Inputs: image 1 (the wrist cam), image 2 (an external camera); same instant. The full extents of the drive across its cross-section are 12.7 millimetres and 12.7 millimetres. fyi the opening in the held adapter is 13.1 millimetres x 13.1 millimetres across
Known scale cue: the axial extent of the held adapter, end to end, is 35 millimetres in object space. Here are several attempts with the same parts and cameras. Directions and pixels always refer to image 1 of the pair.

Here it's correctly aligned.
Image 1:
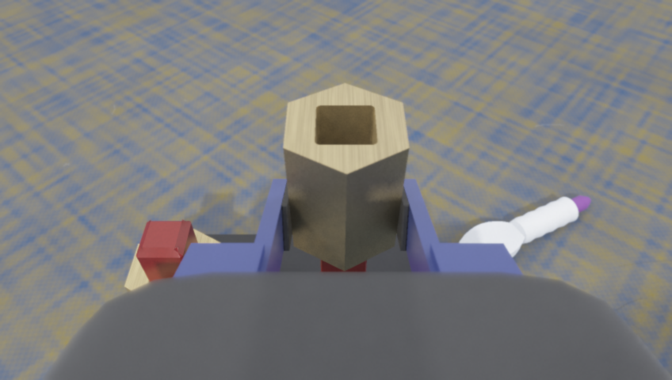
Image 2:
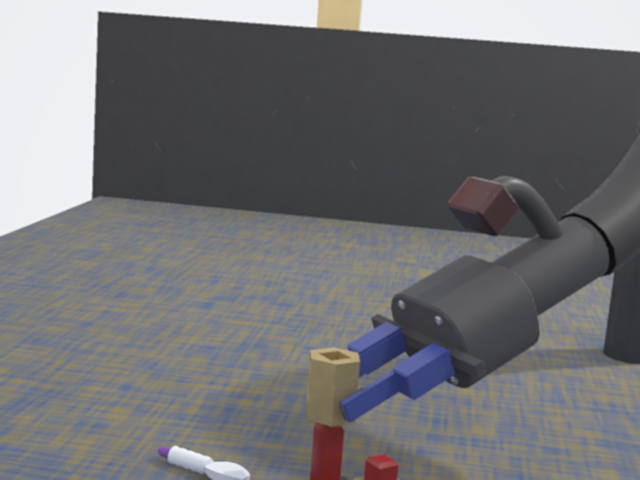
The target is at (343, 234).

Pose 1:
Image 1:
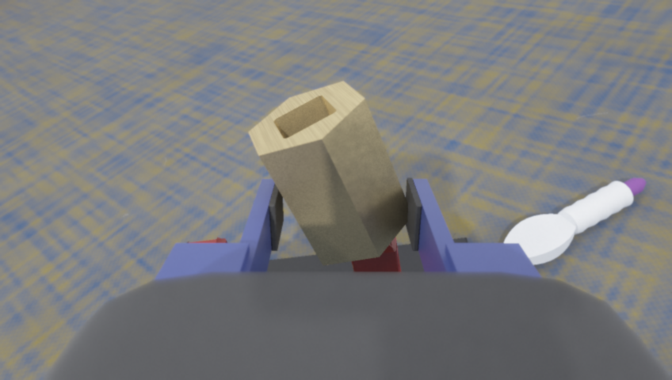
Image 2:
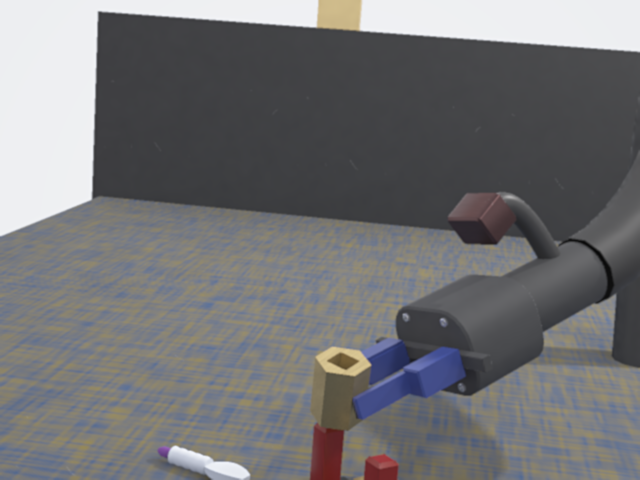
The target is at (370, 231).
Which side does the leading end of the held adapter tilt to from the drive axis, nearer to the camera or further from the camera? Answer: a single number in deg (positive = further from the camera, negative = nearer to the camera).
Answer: -8
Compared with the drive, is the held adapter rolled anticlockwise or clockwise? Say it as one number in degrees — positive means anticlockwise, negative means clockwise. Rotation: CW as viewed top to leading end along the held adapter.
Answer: 21
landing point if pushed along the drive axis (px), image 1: (361, 240)

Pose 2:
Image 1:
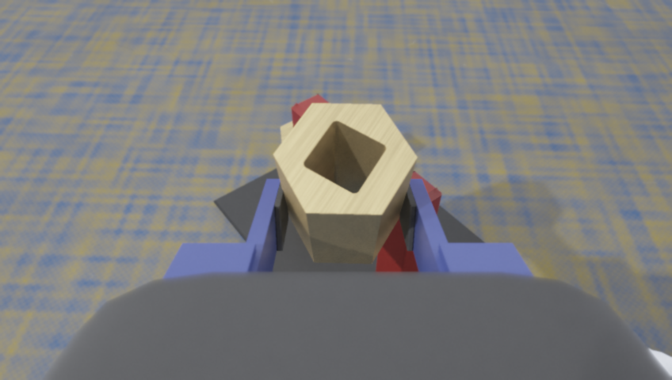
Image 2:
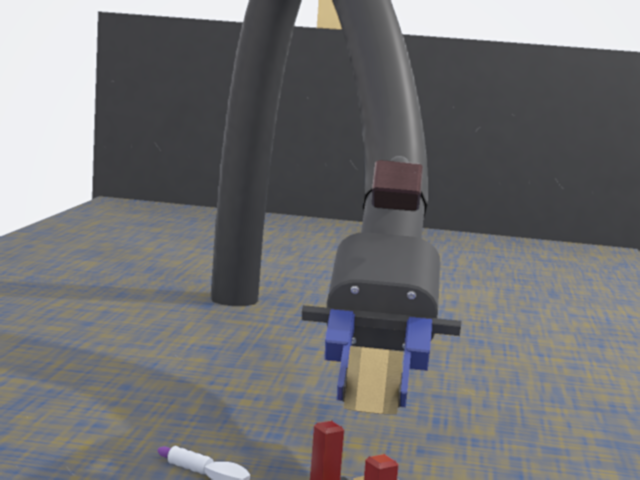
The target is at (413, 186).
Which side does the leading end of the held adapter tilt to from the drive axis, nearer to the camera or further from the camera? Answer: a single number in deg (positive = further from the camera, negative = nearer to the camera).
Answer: 17
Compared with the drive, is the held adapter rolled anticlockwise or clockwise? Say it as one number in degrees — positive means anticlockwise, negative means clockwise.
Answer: 20
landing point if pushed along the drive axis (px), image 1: (343, 226)
